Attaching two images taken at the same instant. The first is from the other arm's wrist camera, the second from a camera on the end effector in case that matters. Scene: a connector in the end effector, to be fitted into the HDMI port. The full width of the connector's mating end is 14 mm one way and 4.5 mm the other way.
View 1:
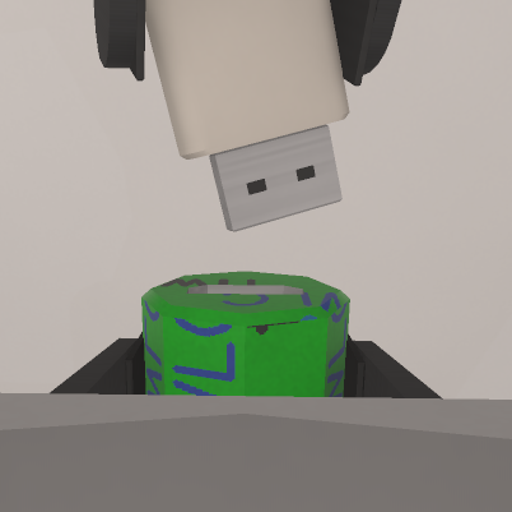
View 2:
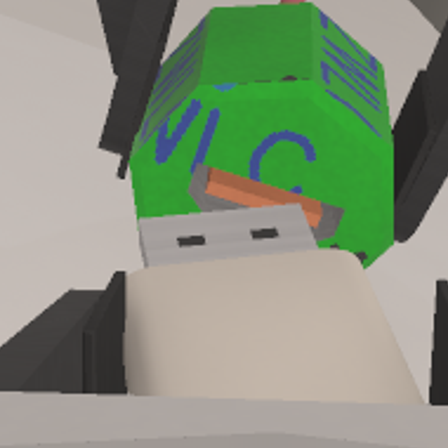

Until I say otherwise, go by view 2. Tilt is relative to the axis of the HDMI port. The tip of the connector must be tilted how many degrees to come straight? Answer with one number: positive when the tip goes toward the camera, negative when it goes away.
-3°
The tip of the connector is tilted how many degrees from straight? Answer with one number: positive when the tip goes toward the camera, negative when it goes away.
+3°
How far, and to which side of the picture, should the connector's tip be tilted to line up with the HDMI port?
14° to the right
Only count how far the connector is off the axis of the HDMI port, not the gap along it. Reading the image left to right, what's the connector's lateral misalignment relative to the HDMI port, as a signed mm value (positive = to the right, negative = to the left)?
-3.8 mm
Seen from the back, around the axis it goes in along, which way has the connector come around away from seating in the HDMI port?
Counterclockwise
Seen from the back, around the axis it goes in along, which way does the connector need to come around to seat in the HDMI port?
Clockwise
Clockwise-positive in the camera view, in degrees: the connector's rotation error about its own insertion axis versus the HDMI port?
-18°
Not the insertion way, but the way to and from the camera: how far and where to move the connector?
2.8 mm farther from the camera
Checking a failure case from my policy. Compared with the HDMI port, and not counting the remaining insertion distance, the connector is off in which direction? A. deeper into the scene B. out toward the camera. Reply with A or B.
B
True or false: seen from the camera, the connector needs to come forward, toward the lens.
False
